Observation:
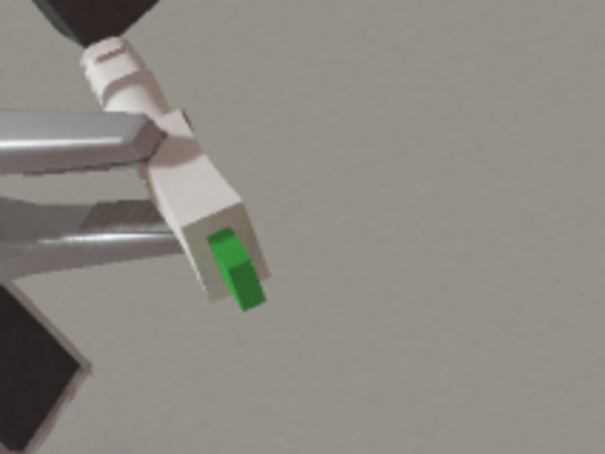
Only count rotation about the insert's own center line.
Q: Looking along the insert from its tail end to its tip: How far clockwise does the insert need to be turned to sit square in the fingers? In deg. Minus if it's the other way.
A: 15.9
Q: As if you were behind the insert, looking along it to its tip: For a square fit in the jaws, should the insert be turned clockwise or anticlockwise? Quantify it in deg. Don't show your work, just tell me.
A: Clockwise, 15.9°
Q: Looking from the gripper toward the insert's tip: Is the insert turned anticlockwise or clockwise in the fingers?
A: Anticlockwise
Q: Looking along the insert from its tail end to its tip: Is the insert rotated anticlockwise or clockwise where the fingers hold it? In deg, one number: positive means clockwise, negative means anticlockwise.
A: -15.9
